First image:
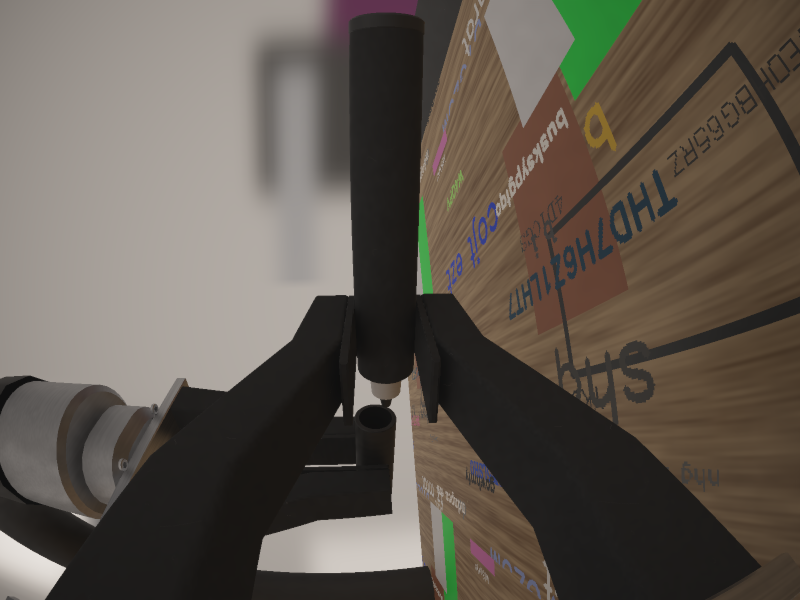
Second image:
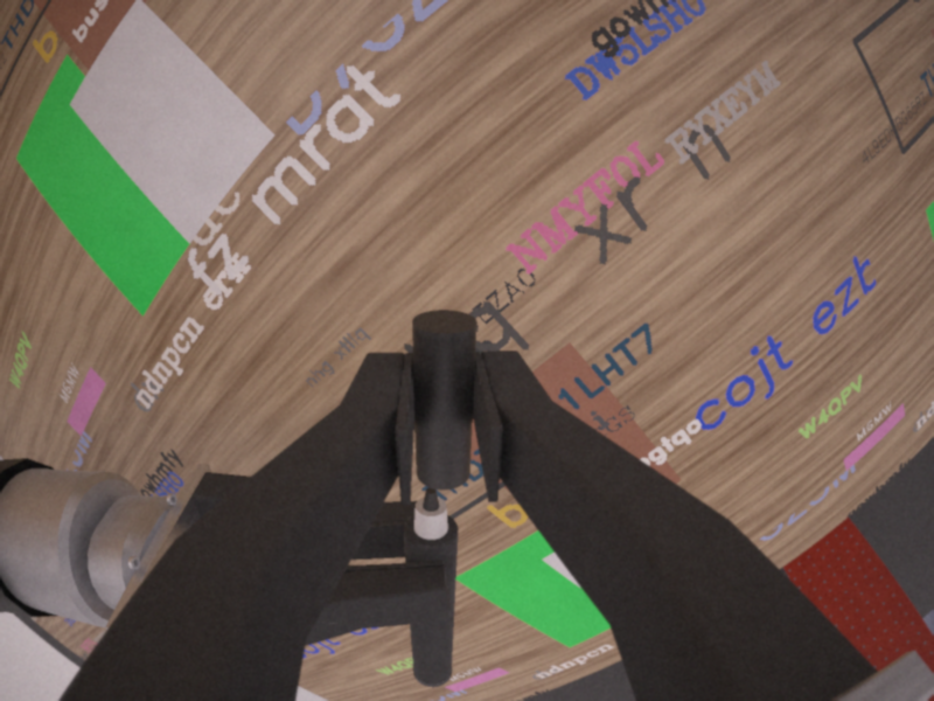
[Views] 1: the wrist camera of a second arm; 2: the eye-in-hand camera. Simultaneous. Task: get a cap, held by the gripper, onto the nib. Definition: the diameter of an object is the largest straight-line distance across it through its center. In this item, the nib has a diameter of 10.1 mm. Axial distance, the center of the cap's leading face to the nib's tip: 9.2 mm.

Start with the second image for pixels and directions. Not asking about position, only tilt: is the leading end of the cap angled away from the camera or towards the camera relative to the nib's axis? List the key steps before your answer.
Leading end at (443, 473)
30 mm back along its center line: (443, 374)
If it were straight, that would be at (445, 372)
The difference has a component of 2.1 px towards the camera
At about 1.84 px/mm, that's 2.1 / 1.84 = 1.1 mm
Its back end leans asin(1.1 / 30) = 2° that way, so its leading end points away from the camera
Answer: away
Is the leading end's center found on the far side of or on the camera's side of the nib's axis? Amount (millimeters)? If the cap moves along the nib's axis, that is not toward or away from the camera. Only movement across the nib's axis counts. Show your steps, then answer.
The second image: leading end at (443, 473), nib at (431, 490)
The first image: leading end at (375, 417), nib at (386, 404)
Let g be the gap along the axis, d the offset away from the second image's camera, and s the offset to the right in the second image
s ≈ 3.3 mm
In the second image it looks 4.8 mm out along the axis: 0.77 g + 0.64 d - 0.01 s = 4.8
In the first image it looks -3.7 mm across the axis (right is positive): 1.0 d - 0.06 s = -3.7
Solving: g = 9.2 mm, d = -3.5 mm
Answer: 3.5 mm to the camera's side
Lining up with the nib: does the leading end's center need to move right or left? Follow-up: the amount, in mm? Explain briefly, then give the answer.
Leading end at (443, 473), nib at (431, 490)
Gap along the axis ≈ 9.2 mm
Pushed straight on, it lands at (442, 498)
Its miss has a component of 11.8 px right
Scale that way ≈ 3.55 px/mm
Offset = 11.8 / 3.55 = 3.3 mm
Answer: 3.3 mm left
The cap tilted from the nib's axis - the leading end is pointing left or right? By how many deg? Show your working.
Leading end at (443, 473)
30 mm back along its center line: (443, 374)
If it were straight, that would be at (445, 372)
The difference has a component of 1.9 px left
At about 4.24 px/mm, that's 1.9 / 4.24 = 0.4 mm
Its back end leans asin(0.4 / 30) = 1° that way, so its leading end points right
Answer: 1 deg right
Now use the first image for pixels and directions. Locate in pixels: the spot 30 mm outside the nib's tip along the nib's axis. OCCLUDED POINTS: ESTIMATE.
(386, 462)
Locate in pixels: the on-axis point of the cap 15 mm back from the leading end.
(375, 446)
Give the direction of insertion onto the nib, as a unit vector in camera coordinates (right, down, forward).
[0.02, -0.88, -0.47]
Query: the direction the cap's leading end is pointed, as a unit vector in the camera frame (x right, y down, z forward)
[0.05, -0.89, -0.45]
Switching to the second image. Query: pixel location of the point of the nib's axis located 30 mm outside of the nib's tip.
(431, 398)
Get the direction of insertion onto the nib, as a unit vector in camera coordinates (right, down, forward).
[-0.05, 0.92, 0.38]
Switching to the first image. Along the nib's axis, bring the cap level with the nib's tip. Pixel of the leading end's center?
(374, 397)
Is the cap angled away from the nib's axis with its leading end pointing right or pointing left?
right
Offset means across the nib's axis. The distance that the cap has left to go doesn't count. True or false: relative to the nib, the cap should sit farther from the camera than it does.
False
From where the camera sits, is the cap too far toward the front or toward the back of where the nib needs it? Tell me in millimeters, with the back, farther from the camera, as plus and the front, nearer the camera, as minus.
+3.2 mm
